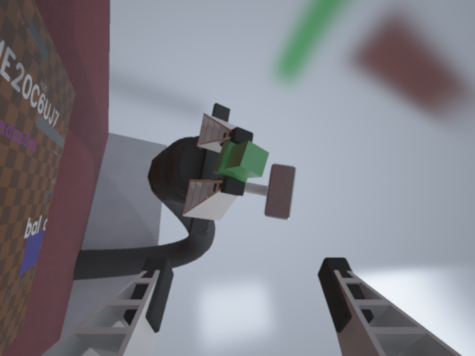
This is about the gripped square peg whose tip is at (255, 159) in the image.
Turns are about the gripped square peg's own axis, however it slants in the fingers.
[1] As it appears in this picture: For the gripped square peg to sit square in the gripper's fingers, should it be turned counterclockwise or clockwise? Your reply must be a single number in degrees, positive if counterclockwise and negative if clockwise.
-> +10
